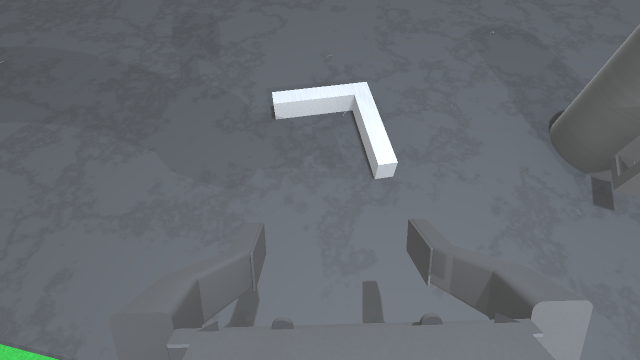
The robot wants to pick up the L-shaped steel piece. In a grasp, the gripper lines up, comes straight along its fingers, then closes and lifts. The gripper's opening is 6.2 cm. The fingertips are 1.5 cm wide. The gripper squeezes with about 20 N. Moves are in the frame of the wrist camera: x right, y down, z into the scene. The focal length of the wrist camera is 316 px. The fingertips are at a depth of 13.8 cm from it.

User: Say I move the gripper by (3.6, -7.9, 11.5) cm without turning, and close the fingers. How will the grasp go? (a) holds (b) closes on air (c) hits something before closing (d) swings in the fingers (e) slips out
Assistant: e

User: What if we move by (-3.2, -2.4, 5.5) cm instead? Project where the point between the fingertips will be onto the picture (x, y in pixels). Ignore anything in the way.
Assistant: (279, 181)

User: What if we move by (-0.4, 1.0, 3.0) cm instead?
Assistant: (325, 245)
